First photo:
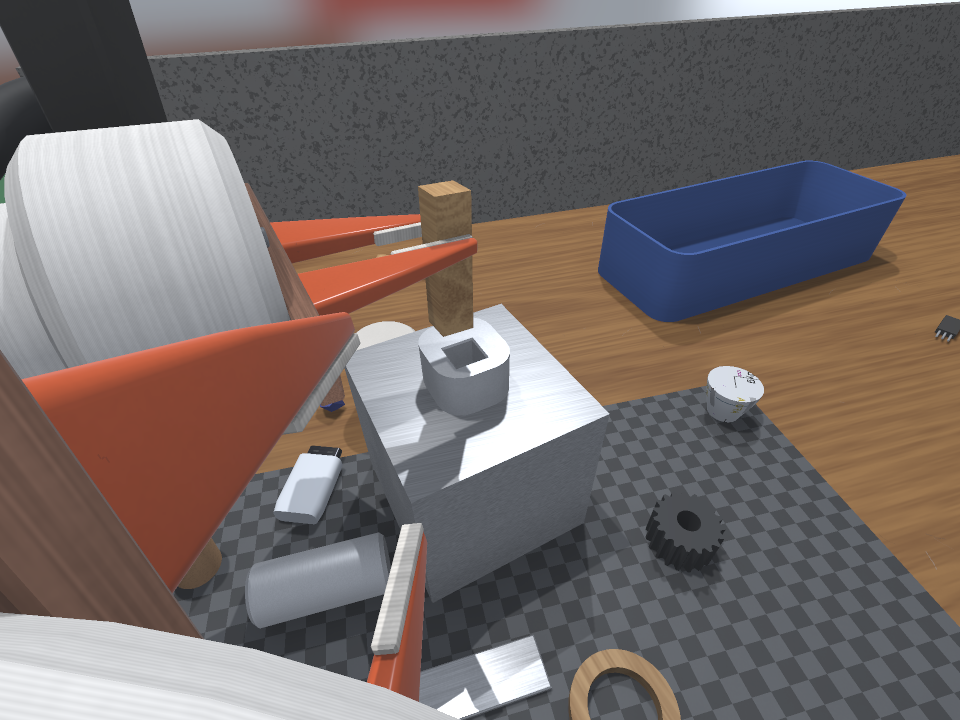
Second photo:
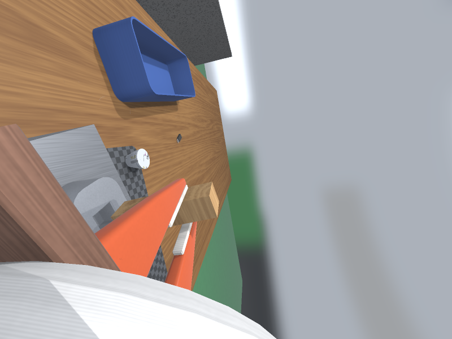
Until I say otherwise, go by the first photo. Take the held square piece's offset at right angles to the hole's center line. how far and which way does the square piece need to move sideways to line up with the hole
4.6 mm right
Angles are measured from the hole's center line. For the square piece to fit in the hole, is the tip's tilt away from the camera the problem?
No
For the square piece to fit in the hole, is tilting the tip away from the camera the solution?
Yes
